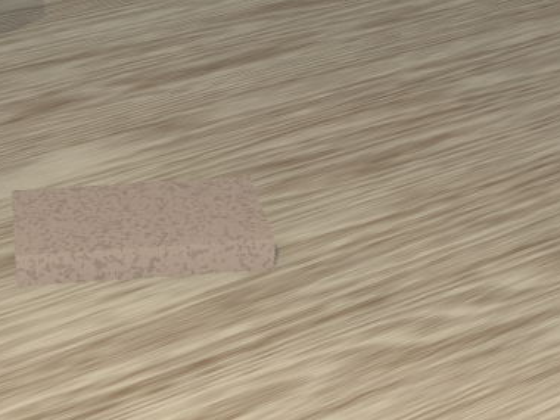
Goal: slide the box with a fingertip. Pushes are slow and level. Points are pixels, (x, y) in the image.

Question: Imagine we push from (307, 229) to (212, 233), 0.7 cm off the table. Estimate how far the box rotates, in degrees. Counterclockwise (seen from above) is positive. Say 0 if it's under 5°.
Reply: 0
